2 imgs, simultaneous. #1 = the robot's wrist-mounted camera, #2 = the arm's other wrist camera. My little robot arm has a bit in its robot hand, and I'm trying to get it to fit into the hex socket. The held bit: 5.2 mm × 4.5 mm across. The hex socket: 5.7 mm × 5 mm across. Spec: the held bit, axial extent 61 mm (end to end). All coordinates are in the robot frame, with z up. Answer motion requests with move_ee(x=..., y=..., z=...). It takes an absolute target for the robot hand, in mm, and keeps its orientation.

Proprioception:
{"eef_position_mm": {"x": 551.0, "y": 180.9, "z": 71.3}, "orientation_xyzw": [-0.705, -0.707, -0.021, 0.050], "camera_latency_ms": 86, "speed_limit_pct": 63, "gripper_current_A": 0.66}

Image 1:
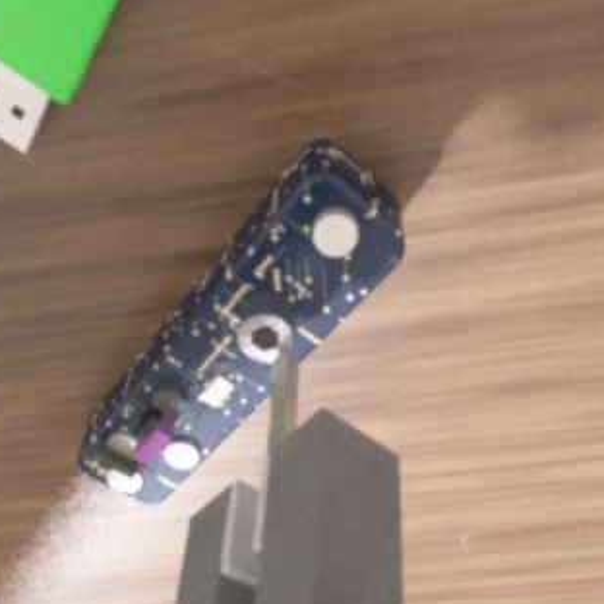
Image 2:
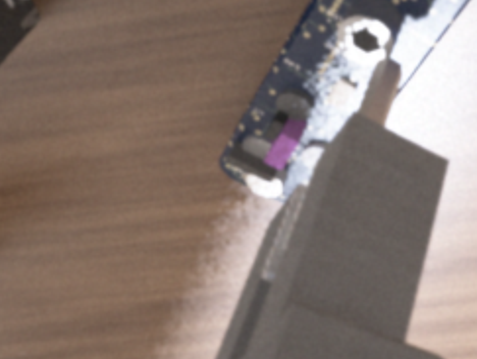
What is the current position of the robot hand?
{"x": 551.0, "y": 180.9, "z": 71.3}
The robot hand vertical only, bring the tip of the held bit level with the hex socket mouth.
move_ee(x=551.0, y=180.9, z=69.9)
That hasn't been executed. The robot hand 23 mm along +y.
move_ee(x=551.0, y=203.9, z=71.3)
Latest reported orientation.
[-0.705, -0.707, -0.021, 0.050]
